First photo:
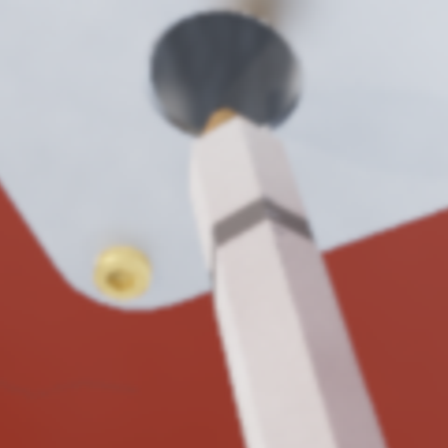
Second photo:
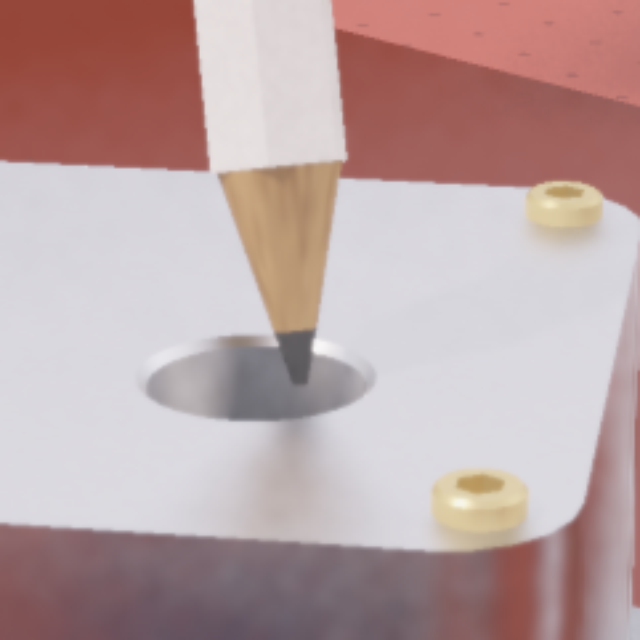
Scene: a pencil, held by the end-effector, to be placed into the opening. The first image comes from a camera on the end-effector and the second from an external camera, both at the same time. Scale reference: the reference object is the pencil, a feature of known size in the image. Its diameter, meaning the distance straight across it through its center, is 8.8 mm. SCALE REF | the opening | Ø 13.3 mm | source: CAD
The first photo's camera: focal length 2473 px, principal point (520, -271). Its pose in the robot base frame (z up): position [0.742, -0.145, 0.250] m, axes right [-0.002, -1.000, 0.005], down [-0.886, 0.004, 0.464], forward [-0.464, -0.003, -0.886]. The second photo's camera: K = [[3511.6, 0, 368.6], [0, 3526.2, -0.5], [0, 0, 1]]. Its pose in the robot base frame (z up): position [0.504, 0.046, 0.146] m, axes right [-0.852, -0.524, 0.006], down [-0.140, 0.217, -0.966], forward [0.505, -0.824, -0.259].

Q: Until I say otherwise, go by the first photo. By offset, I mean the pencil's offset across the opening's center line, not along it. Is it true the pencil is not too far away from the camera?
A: No
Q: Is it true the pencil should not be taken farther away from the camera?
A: Yes
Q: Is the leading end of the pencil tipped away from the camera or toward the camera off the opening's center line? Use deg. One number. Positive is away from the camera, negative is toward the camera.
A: +17
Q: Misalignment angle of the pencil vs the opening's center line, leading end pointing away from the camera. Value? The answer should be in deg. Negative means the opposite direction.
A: +17
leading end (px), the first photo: (220, 110)
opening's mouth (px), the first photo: (223, 77)
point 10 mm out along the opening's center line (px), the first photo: (211, 146)
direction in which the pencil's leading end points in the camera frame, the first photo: [-0.22, -0.21, 0.95]
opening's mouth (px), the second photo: (256, 376)
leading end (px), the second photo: (300, 384)
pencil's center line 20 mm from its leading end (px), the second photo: (267, 49)
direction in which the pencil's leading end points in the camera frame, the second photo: [0.10, 0.99, -0.06]
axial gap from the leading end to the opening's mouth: 0.0003 m
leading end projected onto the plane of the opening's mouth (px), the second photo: (300, 389)
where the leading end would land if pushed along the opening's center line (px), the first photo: (221, 108)
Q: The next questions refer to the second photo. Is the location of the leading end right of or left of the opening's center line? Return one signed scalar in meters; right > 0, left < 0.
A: +0.0026
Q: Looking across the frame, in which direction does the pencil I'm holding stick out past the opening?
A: To the right.
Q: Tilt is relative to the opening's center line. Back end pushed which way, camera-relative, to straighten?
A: Toward the camera.
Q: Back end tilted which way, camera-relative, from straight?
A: Away from the camera.
